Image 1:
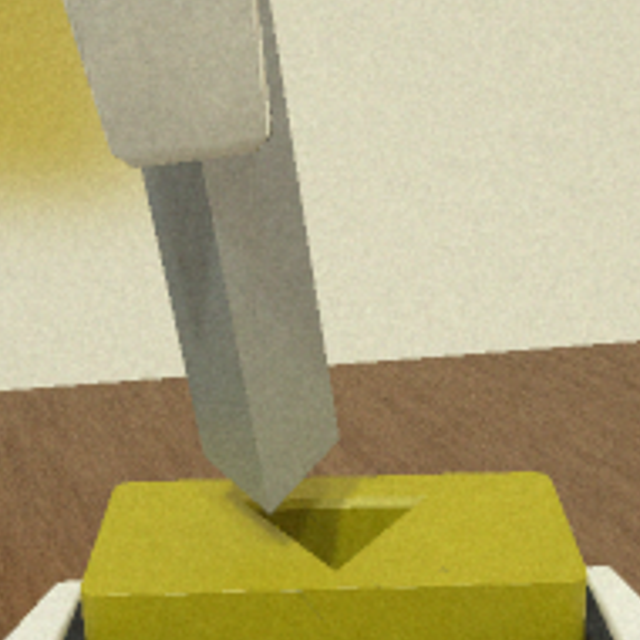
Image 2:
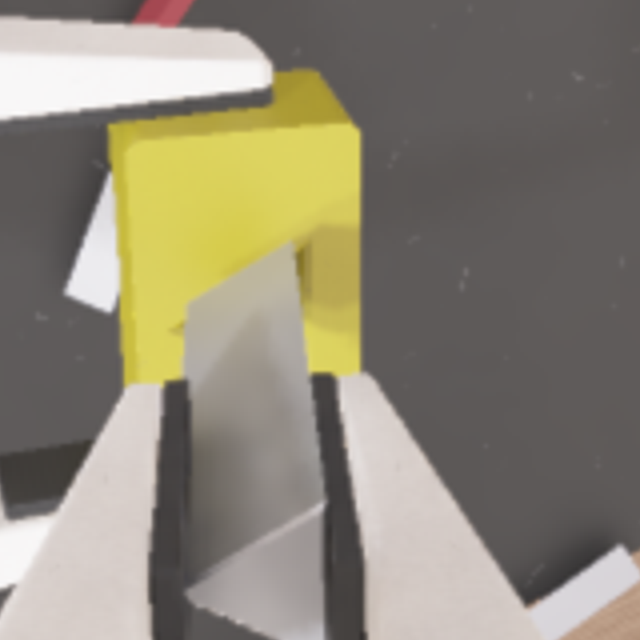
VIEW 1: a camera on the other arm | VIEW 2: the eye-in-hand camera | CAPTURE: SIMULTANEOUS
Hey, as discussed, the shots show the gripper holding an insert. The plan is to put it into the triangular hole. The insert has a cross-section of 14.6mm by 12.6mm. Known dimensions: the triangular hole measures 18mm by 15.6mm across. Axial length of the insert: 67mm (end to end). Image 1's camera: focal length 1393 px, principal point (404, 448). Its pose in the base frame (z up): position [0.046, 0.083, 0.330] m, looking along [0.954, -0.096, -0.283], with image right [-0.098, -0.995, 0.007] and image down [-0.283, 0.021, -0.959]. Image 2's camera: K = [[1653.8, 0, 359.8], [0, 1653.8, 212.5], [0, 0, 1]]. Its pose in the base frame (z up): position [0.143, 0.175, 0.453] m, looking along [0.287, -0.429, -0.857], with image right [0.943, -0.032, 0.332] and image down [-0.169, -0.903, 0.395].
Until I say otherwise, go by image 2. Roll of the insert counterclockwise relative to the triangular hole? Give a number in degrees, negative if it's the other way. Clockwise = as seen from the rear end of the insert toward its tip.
0

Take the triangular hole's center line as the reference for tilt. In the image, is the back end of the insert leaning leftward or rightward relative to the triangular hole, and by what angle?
Leftward, 7°

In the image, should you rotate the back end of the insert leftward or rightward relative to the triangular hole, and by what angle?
Rightward, 7°

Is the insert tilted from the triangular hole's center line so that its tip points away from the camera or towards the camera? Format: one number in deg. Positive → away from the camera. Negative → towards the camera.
9

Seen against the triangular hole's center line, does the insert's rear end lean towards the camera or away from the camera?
towards

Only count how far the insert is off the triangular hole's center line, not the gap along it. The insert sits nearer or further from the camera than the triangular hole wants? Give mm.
Nearer, 6.7 mm.
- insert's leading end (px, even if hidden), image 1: (271, 472)
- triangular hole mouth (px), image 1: (334, 520)
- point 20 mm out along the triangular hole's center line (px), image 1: (330, 343)
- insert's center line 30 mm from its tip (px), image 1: (220, 203)
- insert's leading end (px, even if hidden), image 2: (258, 299)
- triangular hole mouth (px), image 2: (264, 320)
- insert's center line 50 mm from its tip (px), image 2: (269, 492)
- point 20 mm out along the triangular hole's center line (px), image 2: (298, 400)
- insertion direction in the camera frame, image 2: [-0.24, -0.39, 0.89]
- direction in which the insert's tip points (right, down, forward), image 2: [-0.08, -0.29, 0.95]
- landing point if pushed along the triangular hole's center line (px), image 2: (247, 275)
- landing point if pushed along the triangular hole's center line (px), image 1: (274, 529)

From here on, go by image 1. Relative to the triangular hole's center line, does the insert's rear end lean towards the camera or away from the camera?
towards

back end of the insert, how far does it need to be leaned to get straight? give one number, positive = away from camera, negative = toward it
+9°
